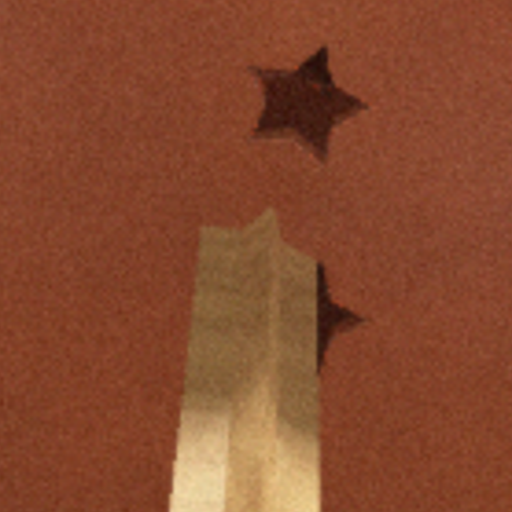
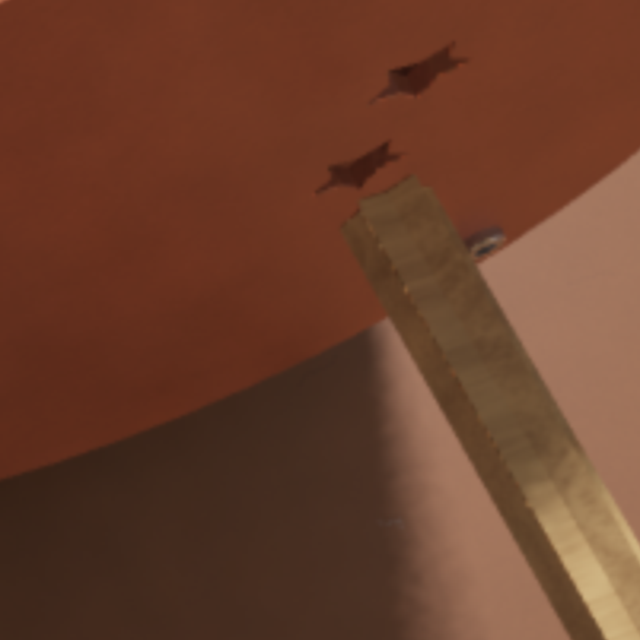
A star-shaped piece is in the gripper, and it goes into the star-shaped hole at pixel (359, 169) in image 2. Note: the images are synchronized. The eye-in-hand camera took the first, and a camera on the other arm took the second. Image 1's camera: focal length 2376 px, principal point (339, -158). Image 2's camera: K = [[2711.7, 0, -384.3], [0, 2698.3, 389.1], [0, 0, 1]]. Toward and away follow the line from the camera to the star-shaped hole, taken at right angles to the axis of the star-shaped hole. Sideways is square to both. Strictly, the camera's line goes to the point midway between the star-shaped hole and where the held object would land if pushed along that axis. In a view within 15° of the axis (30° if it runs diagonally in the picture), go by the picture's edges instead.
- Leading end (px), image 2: (383, 199)
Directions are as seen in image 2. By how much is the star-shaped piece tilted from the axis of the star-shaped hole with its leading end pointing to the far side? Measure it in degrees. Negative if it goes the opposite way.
-1
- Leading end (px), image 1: (253, 258)
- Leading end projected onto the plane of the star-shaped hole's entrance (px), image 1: (258, 225)
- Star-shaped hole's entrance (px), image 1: (301, 319)
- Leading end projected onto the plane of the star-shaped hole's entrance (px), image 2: (352, 139)
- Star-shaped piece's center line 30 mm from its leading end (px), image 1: (242, 453)
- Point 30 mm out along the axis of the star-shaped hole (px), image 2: (507, 450)
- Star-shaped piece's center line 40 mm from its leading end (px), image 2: (609, 592)
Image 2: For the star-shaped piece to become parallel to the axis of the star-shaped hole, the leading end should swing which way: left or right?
Right
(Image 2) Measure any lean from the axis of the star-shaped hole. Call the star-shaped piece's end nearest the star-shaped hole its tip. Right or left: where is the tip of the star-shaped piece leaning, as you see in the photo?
left
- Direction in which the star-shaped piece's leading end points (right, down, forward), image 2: [-0.38, -0.86, 0.35]
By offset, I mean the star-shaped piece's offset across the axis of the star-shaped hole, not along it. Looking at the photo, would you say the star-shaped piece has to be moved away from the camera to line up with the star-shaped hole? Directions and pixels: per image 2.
Yes
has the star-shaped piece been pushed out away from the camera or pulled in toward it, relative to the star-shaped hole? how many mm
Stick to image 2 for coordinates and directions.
pulled in toward the camera, 8 mm
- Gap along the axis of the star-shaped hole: 6 mm
